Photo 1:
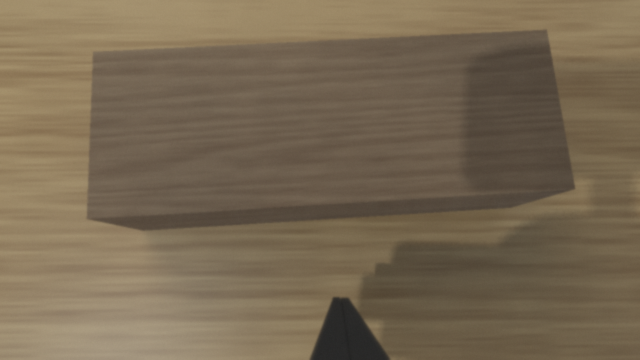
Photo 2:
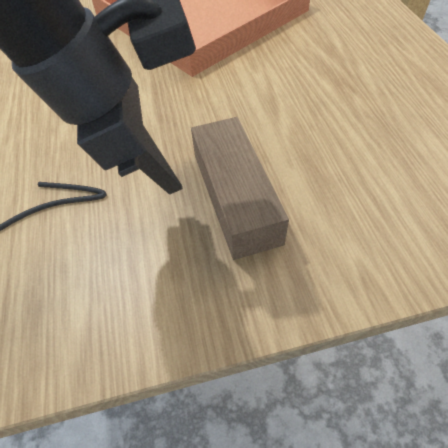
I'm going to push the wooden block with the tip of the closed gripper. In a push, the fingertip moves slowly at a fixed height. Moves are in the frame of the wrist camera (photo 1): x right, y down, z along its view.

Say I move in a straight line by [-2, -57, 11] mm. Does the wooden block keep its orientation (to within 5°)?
Yes.
